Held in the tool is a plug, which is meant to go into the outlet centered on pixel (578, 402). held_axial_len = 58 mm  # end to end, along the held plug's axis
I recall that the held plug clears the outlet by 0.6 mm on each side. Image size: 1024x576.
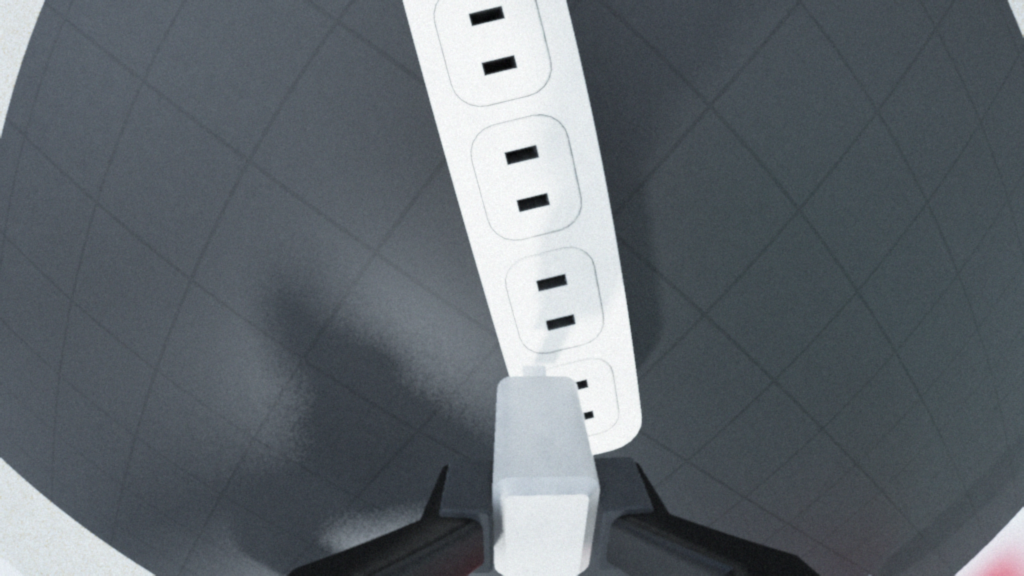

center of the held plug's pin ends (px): (533, 386)
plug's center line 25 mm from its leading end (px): (537, 439)
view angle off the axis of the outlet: 38.6°
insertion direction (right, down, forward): [-0.05, -0.41, 0.91]
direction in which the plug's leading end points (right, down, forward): [0.00, -0.33, 0.94]
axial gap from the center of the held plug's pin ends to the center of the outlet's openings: 0.0083 m
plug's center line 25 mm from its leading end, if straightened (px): (542, 445)
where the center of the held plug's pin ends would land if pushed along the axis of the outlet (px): (531, 370)

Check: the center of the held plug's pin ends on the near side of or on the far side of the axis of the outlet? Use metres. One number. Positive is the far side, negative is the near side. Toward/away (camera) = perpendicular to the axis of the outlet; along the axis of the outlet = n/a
-0.0155

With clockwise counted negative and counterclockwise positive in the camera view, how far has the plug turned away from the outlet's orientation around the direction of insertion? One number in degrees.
-13.8°

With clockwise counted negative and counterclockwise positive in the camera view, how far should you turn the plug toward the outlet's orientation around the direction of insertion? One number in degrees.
+13.8°

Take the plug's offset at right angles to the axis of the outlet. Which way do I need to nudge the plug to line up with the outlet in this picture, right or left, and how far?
Right, 12.1 mm

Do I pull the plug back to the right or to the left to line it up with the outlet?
right

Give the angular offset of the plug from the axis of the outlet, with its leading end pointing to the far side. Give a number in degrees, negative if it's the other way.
5.3

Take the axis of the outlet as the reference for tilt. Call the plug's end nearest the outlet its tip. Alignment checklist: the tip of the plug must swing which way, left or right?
left
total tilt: 5.6°
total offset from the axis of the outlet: 0.0196 m
